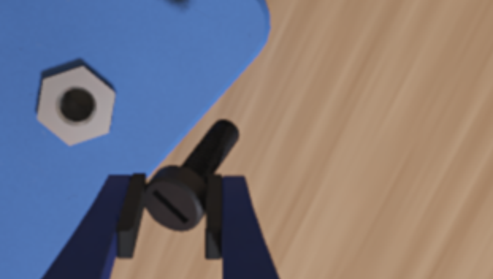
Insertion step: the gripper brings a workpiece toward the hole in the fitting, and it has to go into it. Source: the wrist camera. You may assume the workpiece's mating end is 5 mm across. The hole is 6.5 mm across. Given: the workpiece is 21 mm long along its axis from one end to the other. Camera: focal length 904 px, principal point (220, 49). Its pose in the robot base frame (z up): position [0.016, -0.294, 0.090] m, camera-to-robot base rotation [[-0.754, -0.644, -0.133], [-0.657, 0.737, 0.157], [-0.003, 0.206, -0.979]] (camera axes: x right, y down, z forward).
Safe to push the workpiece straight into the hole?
Not yet. Tilt the workpiece's rear end 17 degrees to the right and 22 degrees toward the viewer, pivoting on its tip. Move the workpiece 26.2 mm to the left and 9.7 mm away from the viewer. Then guide it straight in.
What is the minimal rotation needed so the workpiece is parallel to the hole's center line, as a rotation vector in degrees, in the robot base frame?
[26, -7, 0]
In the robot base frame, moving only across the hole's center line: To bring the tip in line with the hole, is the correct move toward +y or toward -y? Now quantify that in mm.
19.6 mm +y
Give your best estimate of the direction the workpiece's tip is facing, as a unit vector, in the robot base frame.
[-0.12, -0.44, -0.89]
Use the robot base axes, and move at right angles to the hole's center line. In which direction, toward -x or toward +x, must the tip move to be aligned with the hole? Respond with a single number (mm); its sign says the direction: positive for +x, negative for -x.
19.9
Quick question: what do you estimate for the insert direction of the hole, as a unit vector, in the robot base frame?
[0.00, 0.00, -1.00]
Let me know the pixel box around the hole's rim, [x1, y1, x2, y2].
[58, 89, 93, 123]
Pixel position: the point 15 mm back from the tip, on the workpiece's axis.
(188, 182)
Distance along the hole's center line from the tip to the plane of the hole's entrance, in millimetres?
21.0 mm
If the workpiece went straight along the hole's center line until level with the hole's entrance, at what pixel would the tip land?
(226, 97)
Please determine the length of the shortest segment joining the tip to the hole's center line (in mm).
27.9
